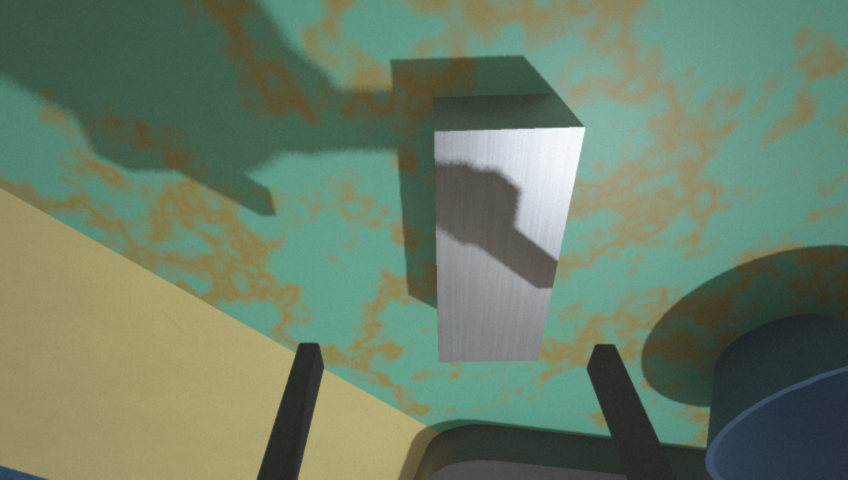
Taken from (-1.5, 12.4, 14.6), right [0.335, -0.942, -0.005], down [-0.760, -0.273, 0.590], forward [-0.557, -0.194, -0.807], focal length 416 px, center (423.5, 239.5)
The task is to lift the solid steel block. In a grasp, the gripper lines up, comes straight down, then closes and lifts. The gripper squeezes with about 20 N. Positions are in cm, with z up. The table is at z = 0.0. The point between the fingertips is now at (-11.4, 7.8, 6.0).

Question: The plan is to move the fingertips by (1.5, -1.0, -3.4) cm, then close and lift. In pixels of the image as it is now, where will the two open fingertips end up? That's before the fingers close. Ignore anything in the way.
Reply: (374, 261) and (606, 262)

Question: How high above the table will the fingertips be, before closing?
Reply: 2.5 cm

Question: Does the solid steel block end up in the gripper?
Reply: Yes
